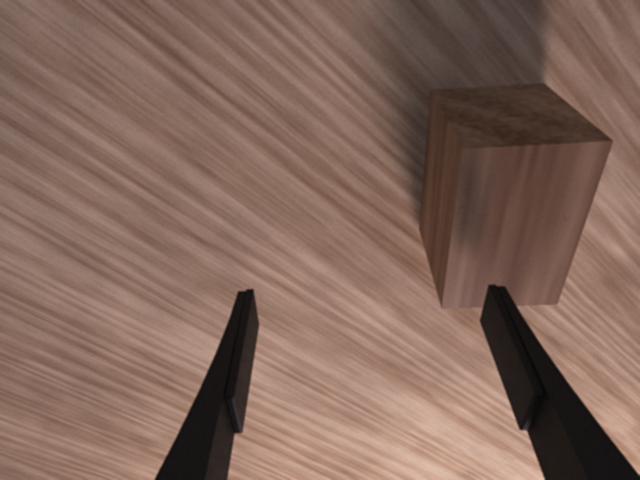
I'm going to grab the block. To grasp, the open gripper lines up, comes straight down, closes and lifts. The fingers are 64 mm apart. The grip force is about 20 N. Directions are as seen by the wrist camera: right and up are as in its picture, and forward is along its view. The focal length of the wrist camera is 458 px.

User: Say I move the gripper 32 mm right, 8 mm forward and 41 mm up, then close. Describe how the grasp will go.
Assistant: It's held firmly, and lifts cleanly.

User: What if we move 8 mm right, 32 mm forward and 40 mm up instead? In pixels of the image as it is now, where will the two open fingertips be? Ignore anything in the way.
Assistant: (292, 181) and (474, 177)

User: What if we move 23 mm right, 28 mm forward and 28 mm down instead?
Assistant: (333, 375) and (520, 373)

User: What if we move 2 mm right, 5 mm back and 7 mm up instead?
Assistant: (262, 285) and (497, 280)

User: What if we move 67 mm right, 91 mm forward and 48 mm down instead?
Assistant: (421, 378) and (555, 376)
